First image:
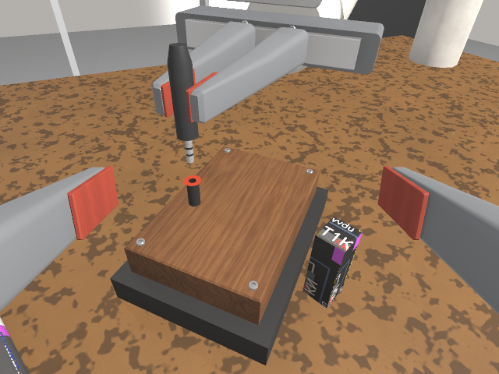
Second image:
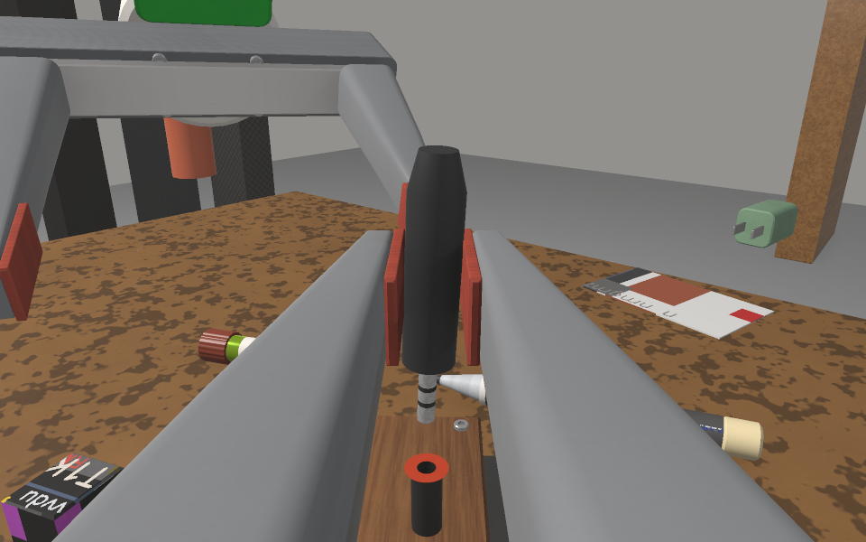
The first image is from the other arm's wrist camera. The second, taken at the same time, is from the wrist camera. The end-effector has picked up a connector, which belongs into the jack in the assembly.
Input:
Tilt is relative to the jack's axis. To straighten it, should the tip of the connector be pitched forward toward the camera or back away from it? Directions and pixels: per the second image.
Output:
The tip should be pitched forward toward the camera.
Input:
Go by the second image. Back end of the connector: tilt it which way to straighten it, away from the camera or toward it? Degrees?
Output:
Away from the camera, 3°
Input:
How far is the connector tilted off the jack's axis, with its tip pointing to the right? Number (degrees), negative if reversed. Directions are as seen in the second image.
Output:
-3
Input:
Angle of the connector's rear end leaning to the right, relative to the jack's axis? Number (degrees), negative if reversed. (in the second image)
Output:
+3
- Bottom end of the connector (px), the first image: (190, 162)
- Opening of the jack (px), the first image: (192, 180)
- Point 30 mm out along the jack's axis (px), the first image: (186, 128)
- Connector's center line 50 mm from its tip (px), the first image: (178, 55)
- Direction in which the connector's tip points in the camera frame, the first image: [-0.01, 0.83, 0.56]
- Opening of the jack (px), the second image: (426, 467)
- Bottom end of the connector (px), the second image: (425, 420)
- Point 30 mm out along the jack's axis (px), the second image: (425, 336)
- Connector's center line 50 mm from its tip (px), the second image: (437, 173)
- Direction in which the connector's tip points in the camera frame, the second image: [-0.04, 0.92, 0.40]
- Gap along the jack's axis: 11.5 mm
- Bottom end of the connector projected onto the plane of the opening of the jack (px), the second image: (425, 467)
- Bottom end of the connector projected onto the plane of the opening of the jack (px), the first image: (192, 180)
